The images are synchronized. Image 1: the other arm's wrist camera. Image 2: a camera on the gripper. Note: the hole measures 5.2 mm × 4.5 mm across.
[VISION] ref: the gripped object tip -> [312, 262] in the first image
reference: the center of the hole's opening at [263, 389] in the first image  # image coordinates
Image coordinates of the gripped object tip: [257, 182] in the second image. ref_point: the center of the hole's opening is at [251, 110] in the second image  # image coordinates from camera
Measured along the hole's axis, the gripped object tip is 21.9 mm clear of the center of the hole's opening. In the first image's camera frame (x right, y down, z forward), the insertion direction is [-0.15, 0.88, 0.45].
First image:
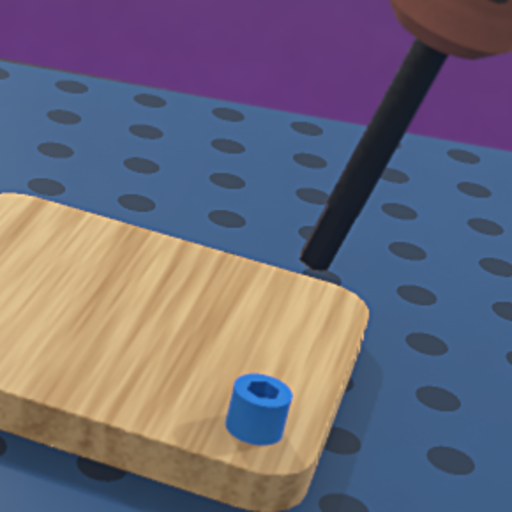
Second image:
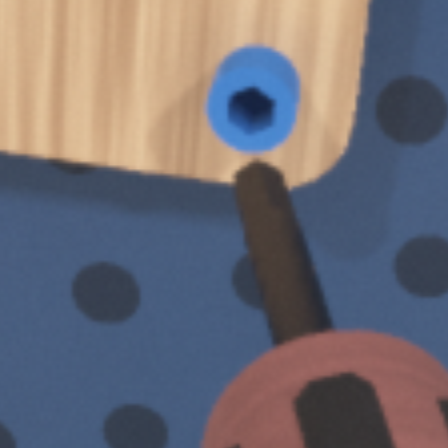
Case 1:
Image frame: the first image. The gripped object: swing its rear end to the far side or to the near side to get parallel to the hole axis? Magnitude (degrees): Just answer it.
4.1 degrees to the far side
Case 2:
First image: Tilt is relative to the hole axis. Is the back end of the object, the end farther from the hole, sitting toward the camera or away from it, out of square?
Toward the camera
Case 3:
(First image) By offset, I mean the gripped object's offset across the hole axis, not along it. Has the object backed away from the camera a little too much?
Yes
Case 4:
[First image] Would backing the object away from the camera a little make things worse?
Yes
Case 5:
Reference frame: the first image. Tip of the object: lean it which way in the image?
Right
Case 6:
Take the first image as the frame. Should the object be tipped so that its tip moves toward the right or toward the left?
Its tip should move toward the right.
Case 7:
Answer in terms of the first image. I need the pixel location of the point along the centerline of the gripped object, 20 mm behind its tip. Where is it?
[374, 150]
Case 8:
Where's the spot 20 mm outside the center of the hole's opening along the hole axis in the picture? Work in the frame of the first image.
[291, 273]
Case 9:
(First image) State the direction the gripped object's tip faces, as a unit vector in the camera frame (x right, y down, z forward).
[-0.35, 0.77, 0.53]
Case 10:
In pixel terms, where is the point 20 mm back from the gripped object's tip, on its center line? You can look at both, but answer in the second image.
[290, 292]
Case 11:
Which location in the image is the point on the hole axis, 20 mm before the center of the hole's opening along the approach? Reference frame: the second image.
[230, 186]
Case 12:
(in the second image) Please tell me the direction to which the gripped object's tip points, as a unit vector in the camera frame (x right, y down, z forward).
[-0.22, -0.59, 0.78]
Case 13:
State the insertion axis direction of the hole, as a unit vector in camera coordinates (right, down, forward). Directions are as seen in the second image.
[0.00, -0.54, 0.84]
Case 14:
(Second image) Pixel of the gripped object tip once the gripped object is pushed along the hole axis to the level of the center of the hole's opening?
[277, 100]
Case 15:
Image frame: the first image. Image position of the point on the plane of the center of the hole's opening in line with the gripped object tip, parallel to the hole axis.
[281, 390]
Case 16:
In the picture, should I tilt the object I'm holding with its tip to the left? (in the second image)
No
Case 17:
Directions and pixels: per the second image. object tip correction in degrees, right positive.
13.3
